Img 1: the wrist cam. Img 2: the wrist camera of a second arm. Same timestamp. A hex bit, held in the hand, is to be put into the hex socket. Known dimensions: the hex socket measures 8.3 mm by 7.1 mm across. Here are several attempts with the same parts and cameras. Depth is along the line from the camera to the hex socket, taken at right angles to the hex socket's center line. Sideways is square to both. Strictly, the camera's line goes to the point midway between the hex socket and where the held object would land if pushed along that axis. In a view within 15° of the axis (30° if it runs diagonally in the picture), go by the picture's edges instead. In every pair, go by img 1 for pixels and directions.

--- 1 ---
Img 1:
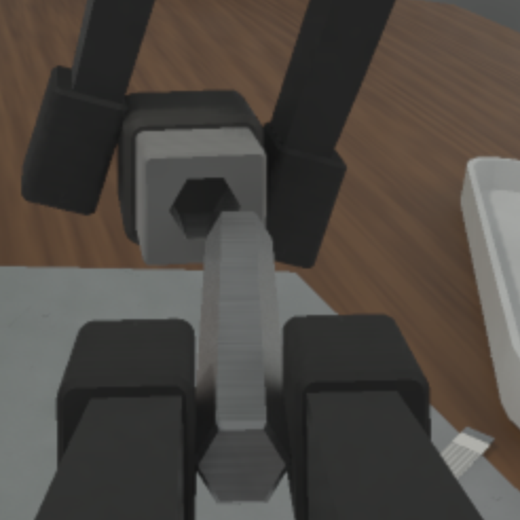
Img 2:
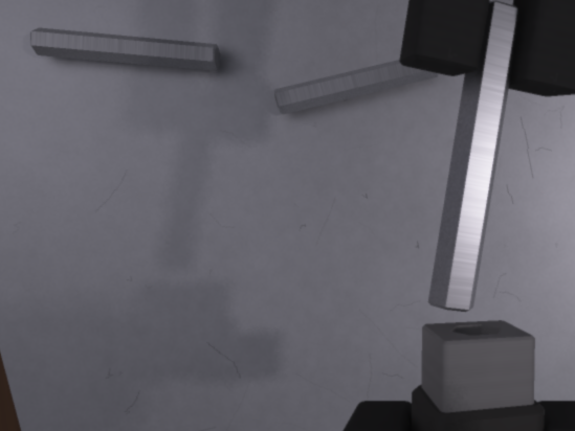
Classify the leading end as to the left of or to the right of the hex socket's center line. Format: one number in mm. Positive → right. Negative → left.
2.2
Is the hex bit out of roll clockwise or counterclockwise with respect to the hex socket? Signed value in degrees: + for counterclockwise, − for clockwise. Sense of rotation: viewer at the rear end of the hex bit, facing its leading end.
1
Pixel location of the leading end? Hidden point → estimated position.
(238,238)
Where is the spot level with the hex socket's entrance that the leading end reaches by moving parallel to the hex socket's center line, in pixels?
(234,228)
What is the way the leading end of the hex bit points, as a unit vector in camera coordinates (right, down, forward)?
[0.00, -0.11, 0.99]

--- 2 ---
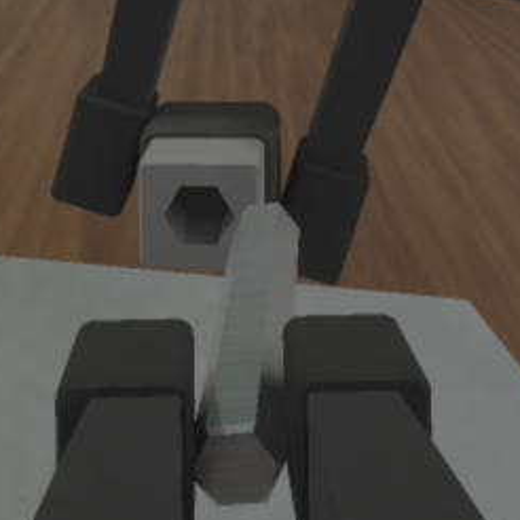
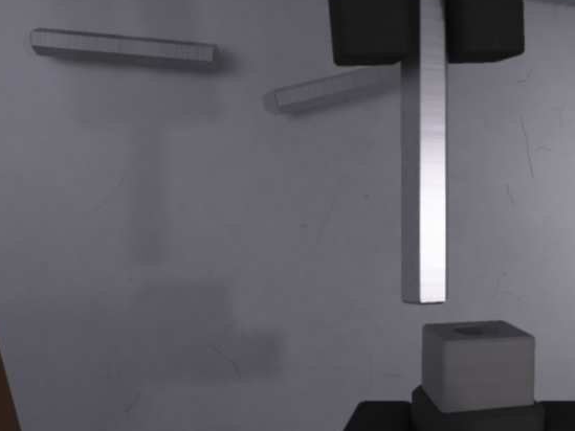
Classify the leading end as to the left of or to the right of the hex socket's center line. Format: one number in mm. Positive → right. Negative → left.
7.7
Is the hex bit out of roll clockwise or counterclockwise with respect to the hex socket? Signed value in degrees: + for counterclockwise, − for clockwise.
7
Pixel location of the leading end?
(266,230)
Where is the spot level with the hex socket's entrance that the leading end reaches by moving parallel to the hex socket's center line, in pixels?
(268,217)
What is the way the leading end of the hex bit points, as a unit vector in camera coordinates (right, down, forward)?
[0.07, -0.14, 0.99]

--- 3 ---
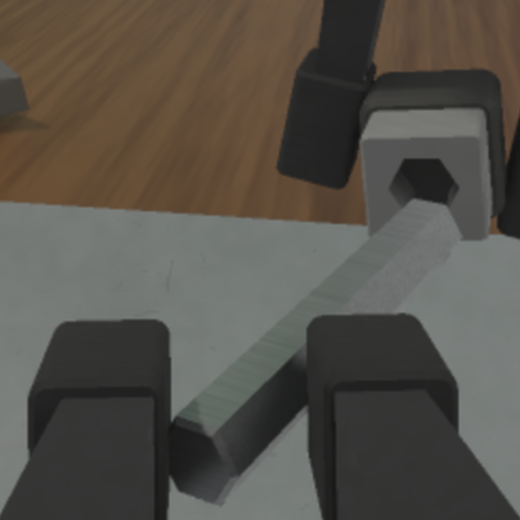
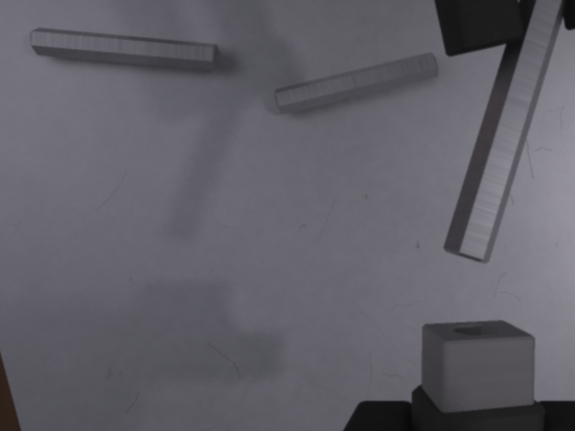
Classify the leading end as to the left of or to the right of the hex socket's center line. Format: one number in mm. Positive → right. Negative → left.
1.8
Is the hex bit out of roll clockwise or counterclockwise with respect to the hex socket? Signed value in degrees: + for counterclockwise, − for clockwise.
-5
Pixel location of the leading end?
(431,228)
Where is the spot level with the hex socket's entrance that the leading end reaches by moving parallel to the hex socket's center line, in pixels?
(438,192)
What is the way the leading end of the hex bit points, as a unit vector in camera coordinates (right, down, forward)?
[0.51, -0.18, 0.84]

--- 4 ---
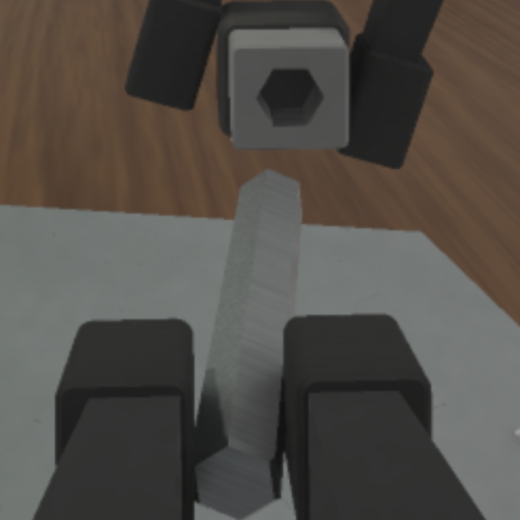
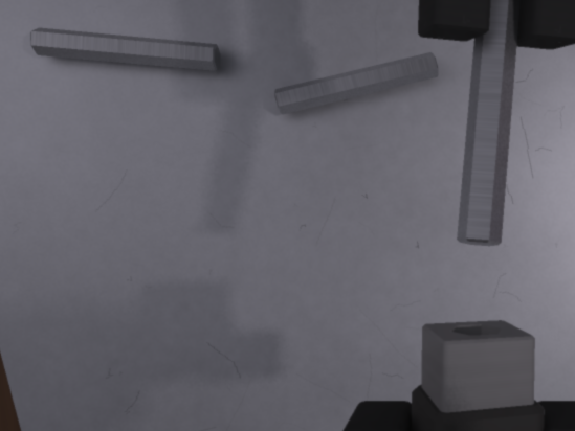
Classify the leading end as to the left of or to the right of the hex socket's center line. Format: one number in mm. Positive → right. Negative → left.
-4.7
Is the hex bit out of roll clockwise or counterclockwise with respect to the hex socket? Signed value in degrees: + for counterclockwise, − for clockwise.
-23
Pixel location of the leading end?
(271,197)
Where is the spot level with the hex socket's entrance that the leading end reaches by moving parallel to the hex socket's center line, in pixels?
(265,163)
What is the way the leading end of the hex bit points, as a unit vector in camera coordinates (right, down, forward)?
[0.09, -0.24, 0.97]

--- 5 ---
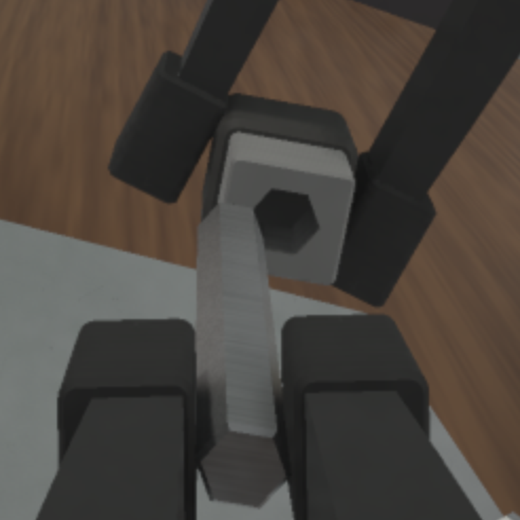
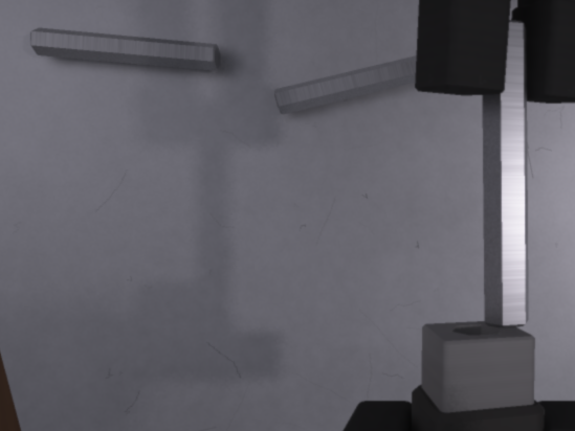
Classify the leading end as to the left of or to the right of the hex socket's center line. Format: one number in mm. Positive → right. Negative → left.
-6.0
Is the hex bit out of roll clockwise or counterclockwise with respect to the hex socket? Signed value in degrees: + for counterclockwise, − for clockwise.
-1
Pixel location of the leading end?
(230,230)
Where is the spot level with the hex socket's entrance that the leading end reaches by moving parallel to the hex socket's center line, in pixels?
(230,230)
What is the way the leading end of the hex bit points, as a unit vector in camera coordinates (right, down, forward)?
[-0.03, -0.13, 0.99]

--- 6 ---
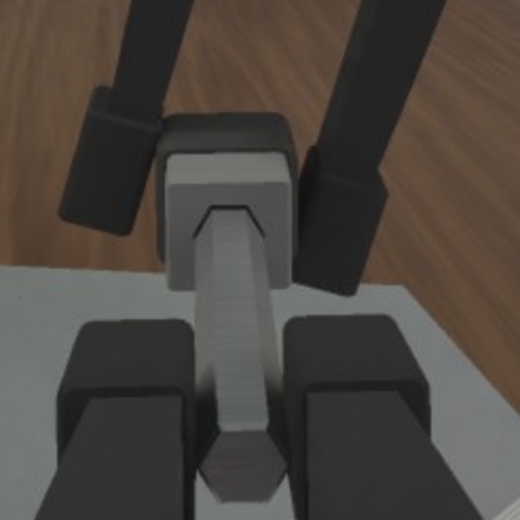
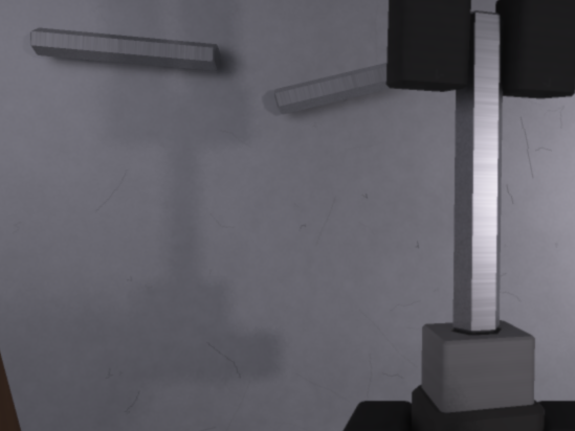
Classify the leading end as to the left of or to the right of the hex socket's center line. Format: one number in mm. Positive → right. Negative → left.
0.0
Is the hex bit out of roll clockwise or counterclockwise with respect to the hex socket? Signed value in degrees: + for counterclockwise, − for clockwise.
0
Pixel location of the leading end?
(229,236)
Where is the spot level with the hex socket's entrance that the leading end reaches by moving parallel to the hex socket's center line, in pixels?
(229,236)
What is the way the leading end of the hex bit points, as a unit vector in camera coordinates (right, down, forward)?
[-0.03, -0.12, 0.99]
